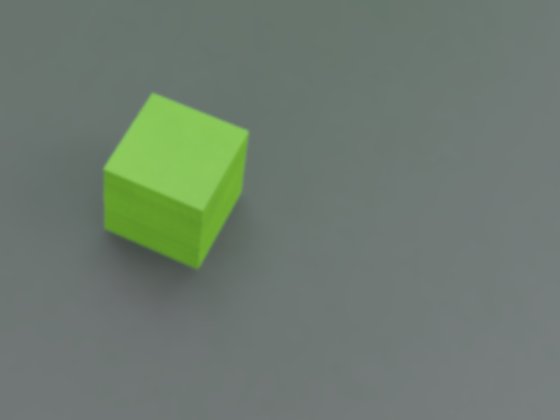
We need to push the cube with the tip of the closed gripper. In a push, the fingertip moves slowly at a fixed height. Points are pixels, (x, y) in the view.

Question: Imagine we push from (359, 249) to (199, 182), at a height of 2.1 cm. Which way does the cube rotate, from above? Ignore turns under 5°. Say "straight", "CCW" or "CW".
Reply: straight
